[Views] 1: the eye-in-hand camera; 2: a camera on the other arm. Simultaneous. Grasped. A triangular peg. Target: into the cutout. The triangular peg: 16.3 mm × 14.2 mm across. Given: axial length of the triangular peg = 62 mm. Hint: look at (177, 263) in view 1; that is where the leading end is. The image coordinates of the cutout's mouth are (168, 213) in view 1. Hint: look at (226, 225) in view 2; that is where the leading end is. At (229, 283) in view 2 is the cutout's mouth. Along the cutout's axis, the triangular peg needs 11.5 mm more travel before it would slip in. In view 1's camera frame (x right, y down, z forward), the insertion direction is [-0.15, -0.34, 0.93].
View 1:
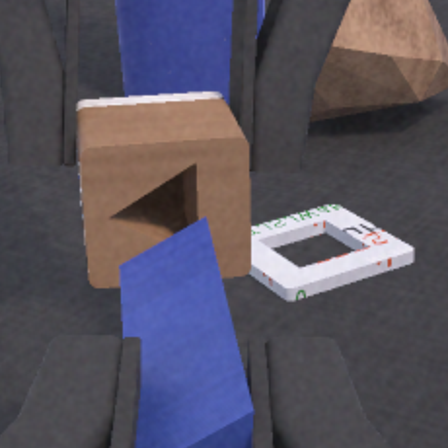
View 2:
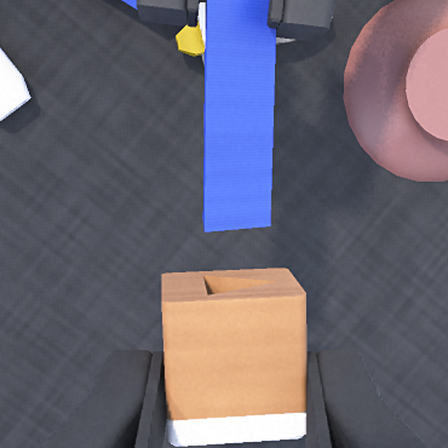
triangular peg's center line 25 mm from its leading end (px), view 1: (188, 332)
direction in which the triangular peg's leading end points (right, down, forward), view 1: [-0.11, -0.34, 0.93]
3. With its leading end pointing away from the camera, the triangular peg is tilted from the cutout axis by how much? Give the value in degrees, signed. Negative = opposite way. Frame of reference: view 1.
0.6
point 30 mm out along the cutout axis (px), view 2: (225, 138)
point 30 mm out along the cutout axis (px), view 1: (189, 285)
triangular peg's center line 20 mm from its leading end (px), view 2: (227, 130)
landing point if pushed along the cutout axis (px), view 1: (169, 237)
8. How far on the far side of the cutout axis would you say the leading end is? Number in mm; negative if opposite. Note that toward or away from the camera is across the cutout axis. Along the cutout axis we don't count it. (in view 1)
4.3
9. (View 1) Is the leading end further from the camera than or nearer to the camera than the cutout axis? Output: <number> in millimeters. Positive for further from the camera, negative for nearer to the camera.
4.3
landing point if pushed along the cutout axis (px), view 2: (227, 278)
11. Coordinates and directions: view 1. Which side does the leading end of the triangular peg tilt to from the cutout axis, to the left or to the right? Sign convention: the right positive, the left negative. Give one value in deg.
2.4
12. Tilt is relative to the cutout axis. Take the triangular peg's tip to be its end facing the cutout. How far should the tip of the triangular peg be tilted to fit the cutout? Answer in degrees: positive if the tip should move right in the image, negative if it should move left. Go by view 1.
-2.4°
